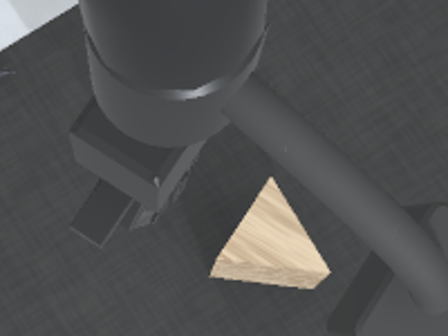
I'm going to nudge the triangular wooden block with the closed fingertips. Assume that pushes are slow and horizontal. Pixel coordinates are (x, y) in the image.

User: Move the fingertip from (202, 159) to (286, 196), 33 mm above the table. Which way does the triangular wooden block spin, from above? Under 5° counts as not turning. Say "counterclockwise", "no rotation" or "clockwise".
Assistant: clockwise
